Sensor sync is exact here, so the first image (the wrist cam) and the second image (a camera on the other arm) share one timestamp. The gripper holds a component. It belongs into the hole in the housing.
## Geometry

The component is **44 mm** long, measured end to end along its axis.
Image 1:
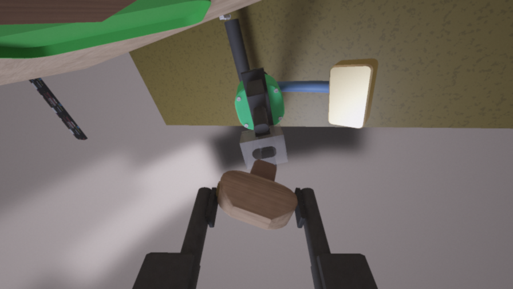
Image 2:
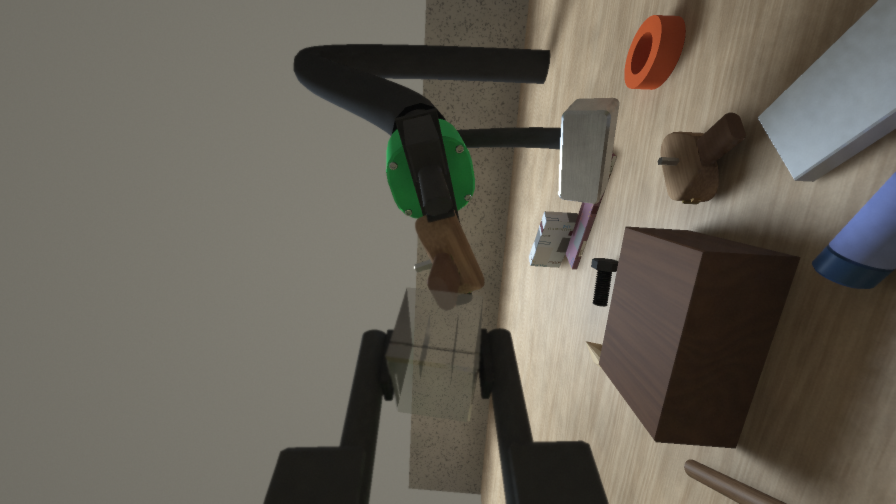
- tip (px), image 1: (265, 165)
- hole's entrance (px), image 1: (264, 153)
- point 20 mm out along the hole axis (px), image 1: (265, 167)
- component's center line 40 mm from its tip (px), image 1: (252, 211)
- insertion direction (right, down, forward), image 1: [-0.01, -0.43, 0.90]
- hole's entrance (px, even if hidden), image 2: (443, 323)
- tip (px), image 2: (441, 294)
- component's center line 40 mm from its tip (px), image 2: (453, 244)
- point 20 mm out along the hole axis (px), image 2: (451, 280)
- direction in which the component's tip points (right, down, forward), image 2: [-0.12, 0.48, -0.87]
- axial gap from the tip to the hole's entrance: 13.1 mm
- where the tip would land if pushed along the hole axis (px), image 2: (435, 323)
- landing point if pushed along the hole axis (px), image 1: (264, 156)

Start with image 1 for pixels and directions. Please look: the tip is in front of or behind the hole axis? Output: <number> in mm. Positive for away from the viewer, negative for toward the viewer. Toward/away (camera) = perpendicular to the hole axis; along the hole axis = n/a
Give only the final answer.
2.8

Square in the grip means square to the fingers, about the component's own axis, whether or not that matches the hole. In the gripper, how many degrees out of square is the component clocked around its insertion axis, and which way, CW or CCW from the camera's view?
14° CW

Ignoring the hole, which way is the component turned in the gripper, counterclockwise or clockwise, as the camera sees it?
It's turned clockwise in the gripper.

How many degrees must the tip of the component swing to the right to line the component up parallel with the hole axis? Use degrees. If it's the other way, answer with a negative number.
-12

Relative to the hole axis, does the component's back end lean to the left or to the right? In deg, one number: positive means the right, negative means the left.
-12

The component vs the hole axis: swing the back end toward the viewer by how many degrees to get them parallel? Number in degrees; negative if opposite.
1

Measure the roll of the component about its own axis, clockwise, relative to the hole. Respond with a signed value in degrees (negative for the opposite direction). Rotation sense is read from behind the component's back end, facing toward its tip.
27

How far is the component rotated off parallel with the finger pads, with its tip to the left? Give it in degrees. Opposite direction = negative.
-12
